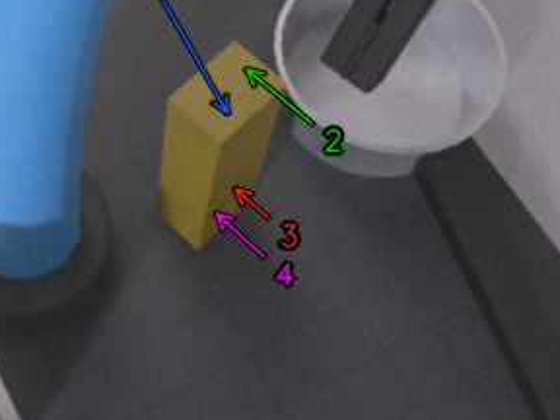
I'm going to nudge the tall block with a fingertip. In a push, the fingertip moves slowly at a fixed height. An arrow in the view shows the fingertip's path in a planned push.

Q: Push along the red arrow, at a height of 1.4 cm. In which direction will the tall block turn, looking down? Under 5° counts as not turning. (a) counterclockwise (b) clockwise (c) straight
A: a
